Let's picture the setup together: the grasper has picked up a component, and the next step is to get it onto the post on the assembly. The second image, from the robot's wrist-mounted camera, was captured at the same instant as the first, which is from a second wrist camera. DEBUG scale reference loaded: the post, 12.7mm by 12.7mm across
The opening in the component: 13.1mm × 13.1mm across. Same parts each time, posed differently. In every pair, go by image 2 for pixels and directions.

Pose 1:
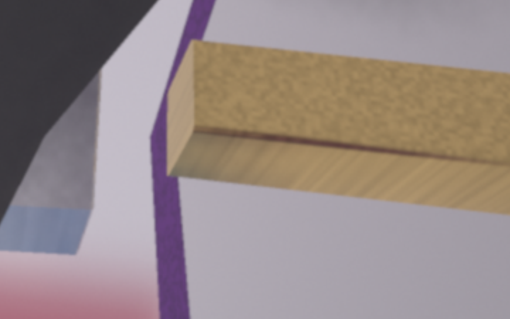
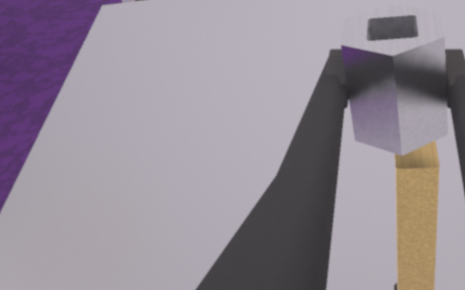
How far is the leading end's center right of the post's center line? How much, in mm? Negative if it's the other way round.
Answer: -5
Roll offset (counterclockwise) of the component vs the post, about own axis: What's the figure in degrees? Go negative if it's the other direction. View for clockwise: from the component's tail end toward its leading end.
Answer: -1
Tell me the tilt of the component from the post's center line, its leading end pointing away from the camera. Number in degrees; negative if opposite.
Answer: -1
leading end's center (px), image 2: [400, 122]

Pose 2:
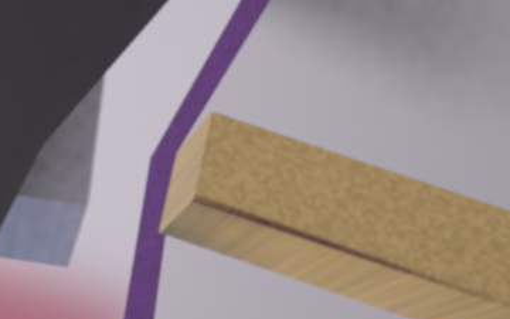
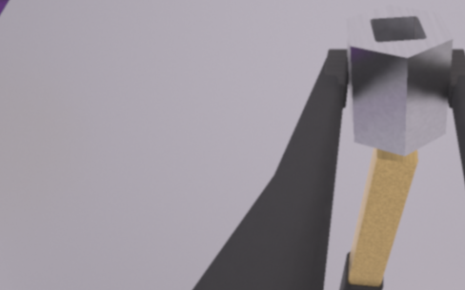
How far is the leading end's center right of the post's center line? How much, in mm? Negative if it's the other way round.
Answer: -2
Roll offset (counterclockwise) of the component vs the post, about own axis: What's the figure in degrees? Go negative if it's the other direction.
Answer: +8
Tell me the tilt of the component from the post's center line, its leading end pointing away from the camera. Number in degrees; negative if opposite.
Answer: -3
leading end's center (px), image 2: [396, 122]
